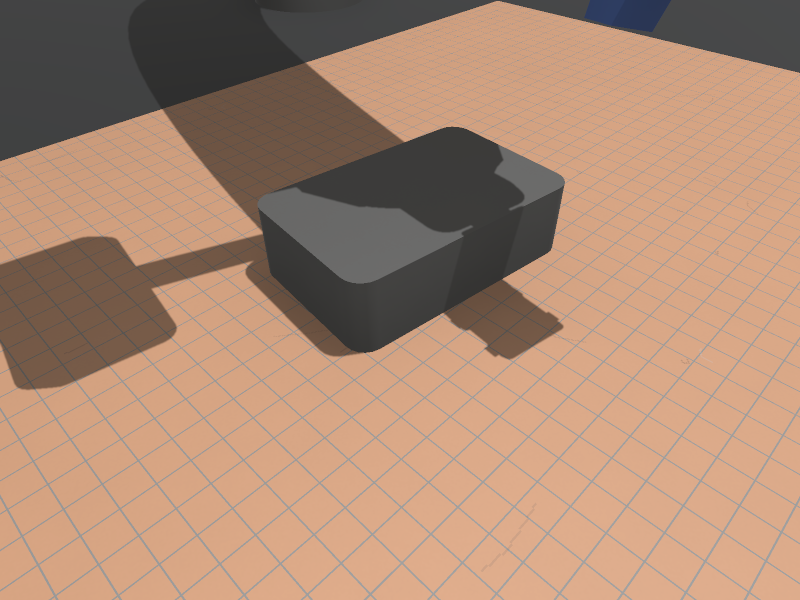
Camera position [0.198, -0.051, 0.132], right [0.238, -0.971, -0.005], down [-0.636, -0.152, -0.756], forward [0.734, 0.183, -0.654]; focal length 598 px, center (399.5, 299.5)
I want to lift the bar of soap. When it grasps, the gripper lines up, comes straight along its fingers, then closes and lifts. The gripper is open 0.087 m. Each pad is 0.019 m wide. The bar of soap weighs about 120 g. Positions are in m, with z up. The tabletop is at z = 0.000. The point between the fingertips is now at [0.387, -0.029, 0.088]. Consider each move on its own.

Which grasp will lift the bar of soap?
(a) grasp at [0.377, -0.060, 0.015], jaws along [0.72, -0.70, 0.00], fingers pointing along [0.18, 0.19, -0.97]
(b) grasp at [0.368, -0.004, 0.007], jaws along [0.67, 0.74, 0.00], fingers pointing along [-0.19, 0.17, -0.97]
(b)

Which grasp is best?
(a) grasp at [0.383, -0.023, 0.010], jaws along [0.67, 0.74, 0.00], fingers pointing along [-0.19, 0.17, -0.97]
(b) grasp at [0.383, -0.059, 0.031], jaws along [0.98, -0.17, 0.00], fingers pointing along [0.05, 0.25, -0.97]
(a)

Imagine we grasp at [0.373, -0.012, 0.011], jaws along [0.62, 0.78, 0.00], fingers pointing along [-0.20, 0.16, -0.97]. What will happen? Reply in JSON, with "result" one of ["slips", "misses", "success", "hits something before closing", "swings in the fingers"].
{"result": "success"}

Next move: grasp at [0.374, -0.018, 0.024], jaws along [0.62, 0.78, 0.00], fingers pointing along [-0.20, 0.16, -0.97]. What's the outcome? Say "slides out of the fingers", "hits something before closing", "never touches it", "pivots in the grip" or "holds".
holds

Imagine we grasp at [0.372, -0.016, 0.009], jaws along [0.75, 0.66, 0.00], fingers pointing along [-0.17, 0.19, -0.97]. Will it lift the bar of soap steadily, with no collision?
Yes.

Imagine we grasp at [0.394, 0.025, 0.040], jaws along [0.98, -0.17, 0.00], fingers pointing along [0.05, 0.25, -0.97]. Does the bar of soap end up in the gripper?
No.

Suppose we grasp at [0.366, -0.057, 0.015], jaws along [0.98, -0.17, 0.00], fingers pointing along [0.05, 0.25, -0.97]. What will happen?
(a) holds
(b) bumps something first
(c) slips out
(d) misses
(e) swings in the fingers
c

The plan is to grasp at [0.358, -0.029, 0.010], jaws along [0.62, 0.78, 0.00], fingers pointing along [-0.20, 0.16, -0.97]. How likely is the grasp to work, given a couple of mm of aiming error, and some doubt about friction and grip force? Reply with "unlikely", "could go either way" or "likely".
unlikely

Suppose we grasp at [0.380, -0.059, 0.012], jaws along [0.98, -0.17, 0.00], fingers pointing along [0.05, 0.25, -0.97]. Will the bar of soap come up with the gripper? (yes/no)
no
